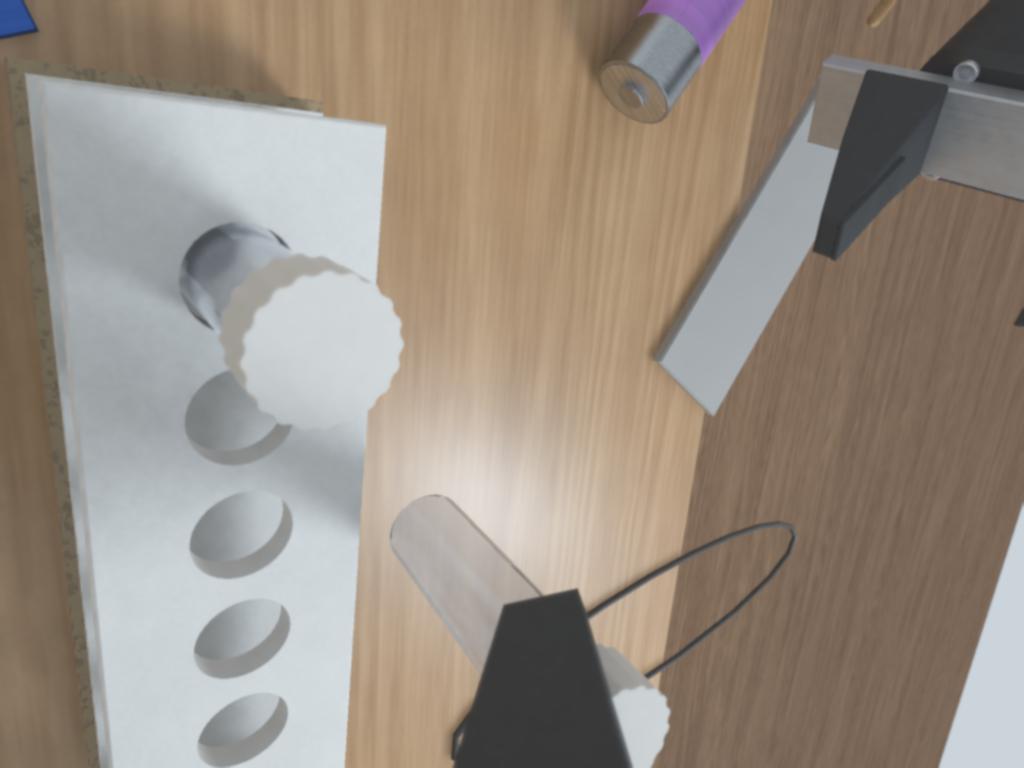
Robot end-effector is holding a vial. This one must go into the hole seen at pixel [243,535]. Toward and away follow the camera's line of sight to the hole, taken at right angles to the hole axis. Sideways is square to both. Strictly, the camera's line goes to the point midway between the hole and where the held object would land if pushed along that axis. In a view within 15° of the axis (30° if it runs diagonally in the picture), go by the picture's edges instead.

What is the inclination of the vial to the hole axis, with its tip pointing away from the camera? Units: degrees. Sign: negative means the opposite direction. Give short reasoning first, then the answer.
If it were straight, the vial would be seen about 45° from end-on
It's seen about 38° from end-on
Its tail end leans 45 - 38 = 7° closer to the camera, so its tip points farther from the camera
Answer: 7

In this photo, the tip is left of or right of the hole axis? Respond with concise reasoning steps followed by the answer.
Tip at (424,527), hole at (243,535)
Gap along the axis ≈ 5.4 mm
Pushed straight in, it lands at (411,513)
Its miss has a component of 145.8 px right
Scale that way ≈ 5.8 px/mm
Offset = 145.8 / 5.8 = 25.1 mm
Answer: right

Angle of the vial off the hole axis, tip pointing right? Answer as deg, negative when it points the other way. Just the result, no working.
3

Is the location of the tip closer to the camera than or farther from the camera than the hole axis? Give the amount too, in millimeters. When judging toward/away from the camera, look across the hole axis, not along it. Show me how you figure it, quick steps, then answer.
Tip at (424,527), hole at (243,535)
Gap along the axis ≈ 5.4 mm
Pushed straight in, it lands at (411,513)
Its miss has a component of 84.4 px farther from the camera
Scale that way ≈ 4.21 px/mm
Offset = 84.4 / 4.21 = 20.0 mm
Answer: farther, 20.0 mm
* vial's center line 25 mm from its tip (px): (486,601)
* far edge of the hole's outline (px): (269,564)
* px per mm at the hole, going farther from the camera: 4.8
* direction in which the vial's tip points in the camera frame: [-0.50, -0.30, 0.81]
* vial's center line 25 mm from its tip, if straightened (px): (499,606)
